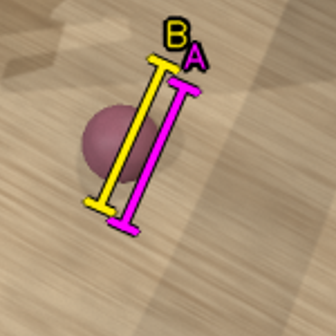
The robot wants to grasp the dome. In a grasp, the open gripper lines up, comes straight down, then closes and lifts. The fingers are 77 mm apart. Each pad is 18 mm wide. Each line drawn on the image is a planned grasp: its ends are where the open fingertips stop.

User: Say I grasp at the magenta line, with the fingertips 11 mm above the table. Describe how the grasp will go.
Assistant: It slips out as the fingers close.
